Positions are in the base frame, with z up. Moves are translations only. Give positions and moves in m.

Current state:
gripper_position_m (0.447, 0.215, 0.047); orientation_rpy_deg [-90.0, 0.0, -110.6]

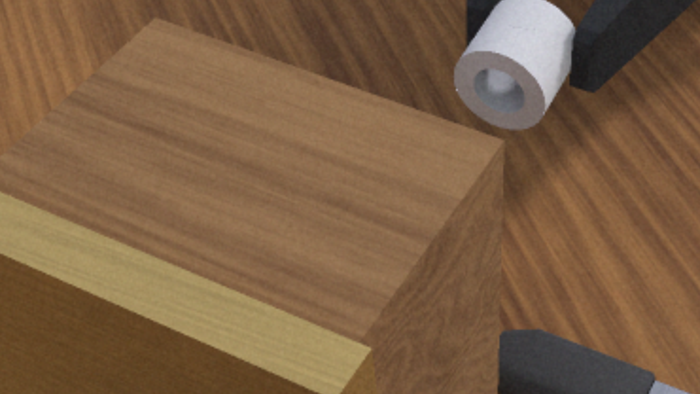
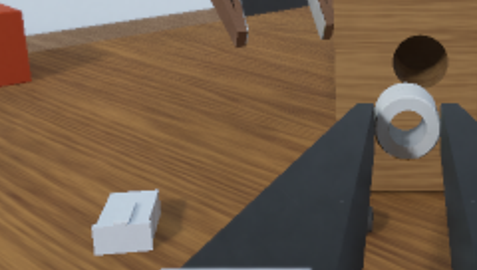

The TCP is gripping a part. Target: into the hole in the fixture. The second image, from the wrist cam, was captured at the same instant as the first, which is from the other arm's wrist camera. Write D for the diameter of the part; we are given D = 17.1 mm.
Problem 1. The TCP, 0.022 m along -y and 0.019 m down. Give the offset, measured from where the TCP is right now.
(0.000, -0.022, -0.019)

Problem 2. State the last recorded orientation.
[-90.0, 0.0, -110.6]
